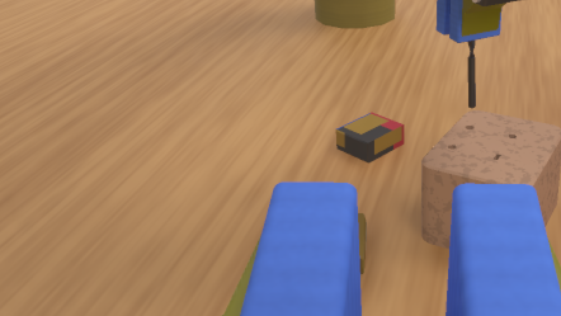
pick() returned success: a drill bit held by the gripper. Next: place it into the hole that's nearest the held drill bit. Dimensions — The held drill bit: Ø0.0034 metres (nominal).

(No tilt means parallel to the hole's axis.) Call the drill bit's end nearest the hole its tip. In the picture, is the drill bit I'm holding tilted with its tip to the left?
No

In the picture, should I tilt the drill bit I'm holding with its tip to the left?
Yes

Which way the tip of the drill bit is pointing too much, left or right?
It points too much to the right.
